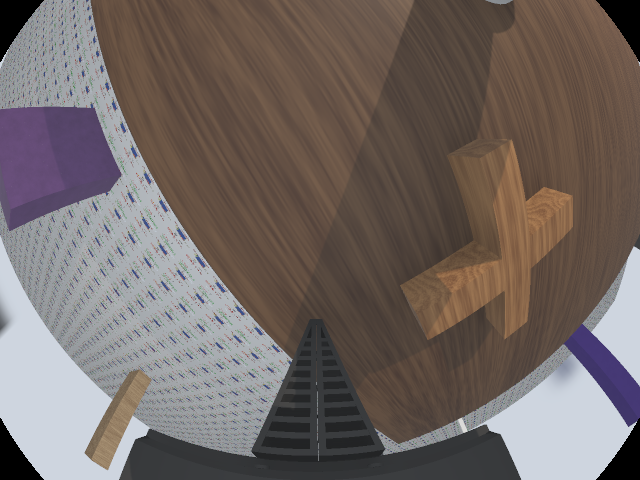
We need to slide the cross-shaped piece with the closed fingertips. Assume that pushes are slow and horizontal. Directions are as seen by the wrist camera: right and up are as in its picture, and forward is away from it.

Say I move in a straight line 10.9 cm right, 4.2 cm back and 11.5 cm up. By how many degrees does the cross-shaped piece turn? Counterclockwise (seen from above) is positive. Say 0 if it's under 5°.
-33
